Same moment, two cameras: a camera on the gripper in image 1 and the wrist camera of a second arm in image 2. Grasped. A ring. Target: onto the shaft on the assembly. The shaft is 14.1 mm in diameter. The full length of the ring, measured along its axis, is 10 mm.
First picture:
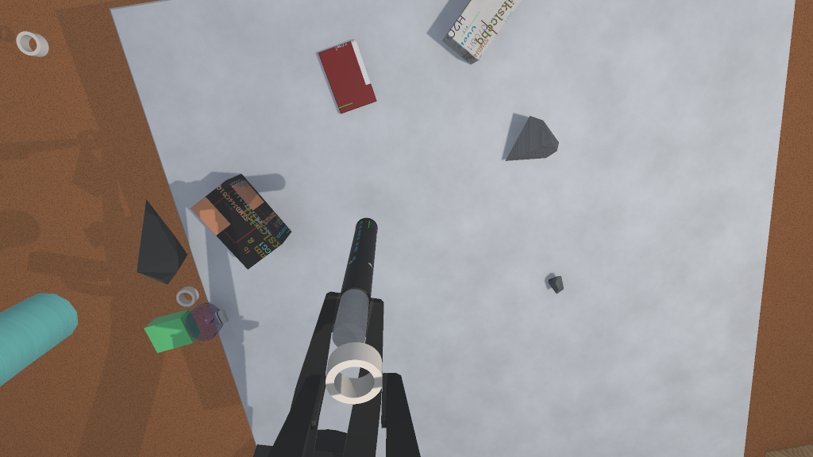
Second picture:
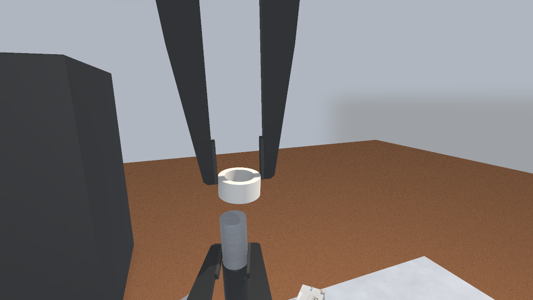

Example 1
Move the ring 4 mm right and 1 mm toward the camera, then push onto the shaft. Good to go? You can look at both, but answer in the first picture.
Not yet. That move goes the wrong way. Tilt the ring's rear end 3° left, pivoting on its leading end. Move the ring 4 mm left and 1 mm toward the camera. Then push it straight on.
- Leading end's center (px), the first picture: [355, 363]
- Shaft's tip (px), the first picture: [348, 337]
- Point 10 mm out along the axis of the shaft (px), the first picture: [346, 353]
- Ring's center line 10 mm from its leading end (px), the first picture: [354, 382]
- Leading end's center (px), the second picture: [239, 193]
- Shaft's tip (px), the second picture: [232, 217]
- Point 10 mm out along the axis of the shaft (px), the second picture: [231, 200]
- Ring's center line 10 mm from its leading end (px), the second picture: [239, 175]
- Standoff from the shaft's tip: 14 mm
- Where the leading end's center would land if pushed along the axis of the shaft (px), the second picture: [240, 218]
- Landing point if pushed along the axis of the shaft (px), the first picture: [358, 340]
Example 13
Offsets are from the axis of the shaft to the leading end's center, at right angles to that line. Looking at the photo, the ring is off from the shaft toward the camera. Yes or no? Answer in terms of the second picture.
Yes
